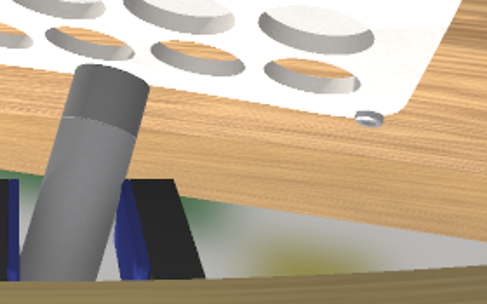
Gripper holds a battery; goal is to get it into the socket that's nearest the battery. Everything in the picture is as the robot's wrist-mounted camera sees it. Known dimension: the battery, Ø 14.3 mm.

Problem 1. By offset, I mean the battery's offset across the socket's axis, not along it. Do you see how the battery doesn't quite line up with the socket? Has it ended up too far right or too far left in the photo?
It's ended up too far right.
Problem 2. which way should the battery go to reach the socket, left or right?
left
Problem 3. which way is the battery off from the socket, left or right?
right
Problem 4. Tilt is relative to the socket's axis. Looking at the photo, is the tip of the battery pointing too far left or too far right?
It's pointing too far right.
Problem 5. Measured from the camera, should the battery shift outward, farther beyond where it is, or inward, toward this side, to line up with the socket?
Inward
